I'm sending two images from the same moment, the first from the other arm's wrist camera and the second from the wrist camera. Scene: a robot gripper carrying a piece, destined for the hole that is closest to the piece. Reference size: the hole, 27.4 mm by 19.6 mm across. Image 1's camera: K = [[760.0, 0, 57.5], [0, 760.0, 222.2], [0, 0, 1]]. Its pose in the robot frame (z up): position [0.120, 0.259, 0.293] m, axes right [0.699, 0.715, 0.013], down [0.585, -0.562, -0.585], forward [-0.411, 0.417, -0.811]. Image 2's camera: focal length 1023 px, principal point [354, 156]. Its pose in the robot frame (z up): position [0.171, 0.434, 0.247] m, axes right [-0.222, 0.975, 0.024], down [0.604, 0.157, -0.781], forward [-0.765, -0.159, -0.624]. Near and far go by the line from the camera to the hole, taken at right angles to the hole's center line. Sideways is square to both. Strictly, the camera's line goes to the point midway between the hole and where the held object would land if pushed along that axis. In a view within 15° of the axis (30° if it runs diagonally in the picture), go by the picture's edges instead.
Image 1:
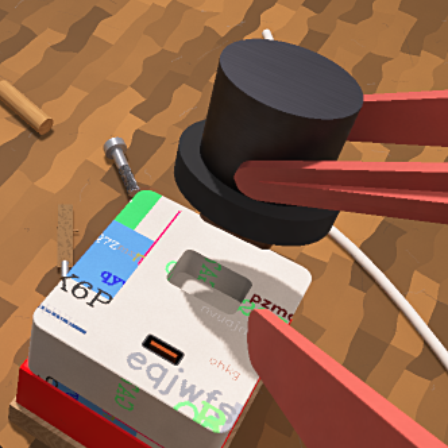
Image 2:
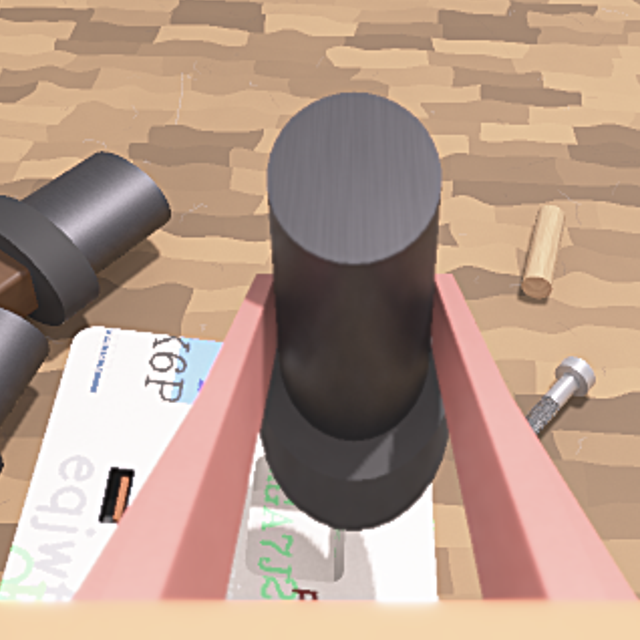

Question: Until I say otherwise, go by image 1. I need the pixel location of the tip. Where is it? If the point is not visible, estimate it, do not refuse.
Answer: [243, 217]
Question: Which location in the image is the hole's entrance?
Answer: [209, 280]
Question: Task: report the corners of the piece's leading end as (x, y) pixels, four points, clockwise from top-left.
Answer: [221, 185], [287, 216], [266, 251], [199, 219]
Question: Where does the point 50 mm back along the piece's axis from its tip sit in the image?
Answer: [277, 115]
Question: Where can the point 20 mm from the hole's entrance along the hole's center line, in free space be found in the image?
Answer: [223, 244]
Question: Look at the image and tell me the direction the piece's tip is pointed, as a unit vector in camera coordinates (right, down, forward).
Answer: [0.01, 0.57, 0.82]
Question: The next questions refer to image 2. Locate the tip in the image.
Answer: [354, 441]
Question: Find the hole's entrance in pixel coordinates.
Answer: [297, 515]
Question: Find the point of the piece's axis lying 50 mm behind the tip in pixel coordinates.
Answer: [354, 244]
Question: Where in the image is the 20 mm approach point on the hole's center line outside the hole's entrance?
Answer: [312, 457]
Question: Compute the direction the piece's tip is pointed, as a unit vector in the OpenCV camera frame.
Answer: [0.00, 0.79, 0.62]
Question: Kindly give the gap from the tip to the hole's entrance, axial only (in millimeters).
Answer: 29.2 mm
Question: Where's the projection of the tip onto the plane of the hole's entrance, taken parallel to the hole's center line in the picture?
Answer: [328, 527]
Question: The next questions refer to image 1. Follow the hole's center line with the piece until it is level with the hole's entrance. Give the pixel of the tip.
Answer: [221, 272]
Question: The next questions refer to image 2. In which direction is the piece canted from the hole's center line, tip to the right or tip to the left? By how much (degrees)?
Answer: Right, 10°
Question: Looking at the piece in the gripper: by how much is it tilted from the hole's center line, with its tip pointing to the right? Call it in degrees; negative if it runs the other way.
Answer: +10
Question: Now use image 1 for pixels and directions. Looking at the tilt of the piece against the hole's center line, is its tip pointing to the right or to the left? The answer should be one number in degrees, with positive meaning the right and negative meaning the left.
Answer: +2
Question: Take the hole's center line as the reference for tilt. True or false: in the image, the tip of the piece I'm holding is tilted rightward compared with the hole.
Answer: True
